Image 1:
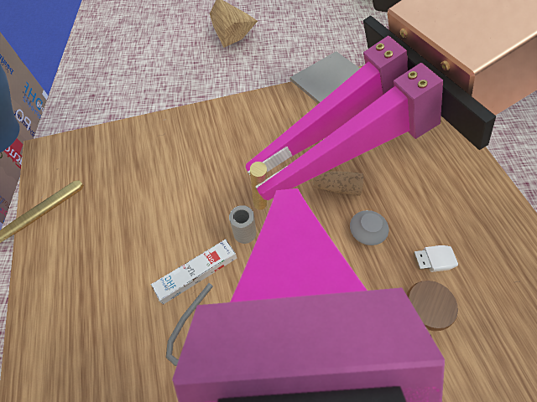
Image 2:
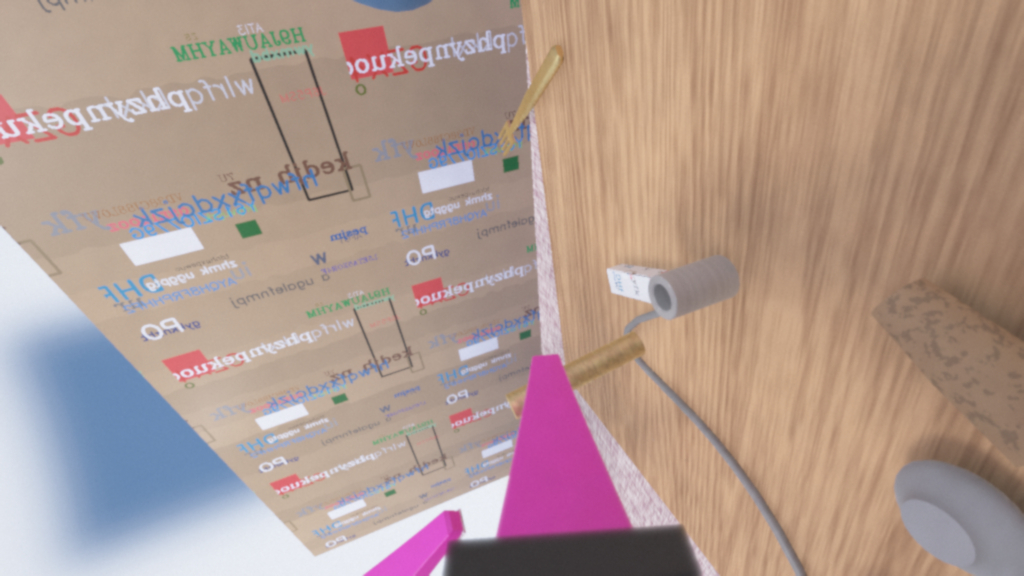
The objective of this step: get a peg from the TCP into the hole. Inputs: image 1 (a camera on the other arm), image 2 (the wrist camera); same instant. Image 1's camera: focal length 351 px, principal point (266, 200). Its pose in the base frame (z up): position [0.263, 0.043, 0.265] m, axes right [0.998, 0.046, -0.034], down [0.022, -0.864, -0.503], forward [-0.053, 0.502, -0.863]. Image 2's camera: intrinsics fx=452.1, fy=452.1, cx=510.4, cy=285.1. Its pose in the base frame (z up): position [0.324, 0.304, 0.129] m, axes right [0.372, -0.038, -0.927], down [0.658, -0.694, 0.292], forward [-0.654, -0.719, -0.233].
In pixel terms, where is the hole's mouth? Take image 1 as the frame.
(241, 216)

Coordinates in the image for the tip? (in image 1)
(260, 203)

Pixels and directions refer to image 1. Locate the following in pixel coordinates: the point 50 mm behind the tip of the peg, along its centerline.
(258, 171)

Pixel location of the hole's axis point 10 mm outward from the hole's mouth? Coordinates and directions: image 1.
(240, 209)

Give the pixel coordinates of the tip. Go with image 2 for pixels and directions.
(637, 342)

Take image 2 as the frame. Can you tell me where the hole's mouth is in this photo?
(661, 298)

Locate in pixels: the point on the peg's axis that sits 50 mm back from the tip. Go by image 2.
(518, 403)

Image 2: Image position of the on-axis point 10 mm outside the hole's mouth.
(640, 305)

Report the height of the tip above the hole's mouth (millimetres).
21 mm

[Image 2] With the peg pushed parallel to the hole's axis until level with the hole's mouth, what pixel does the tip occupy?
(684, 325)

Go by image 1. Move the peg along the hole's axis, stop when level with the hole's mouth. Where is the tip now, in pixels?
(261, 217)

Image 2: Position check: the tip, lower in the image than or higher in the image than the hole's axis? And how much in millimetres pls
lower, 13 mm

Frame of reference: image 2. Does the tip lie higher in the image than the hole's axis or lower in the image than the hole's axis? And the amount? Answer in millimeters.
lower, 13 mm

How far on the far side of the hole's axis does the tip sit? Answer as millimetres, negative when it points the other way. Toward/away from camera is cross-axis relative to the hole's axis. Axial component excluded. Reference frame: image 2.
-8

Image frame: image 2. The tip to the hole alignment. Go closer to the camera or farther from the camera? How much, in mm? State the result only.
farther, 8 mm

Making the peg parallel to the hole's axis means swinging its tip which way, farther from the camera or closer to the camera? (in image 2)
farther

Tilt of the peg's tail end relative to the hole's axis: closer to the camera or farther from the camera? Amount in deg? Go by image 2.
farther, 6 degrees
